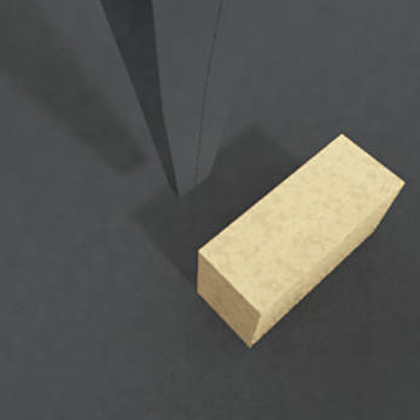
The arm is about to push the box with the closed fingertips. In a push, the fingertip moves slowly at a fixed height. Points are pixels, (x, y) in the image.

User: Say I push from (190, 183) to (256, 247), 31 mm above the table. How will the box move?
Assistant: It slides, and turns counterclockwise by about 15° (seen from above).
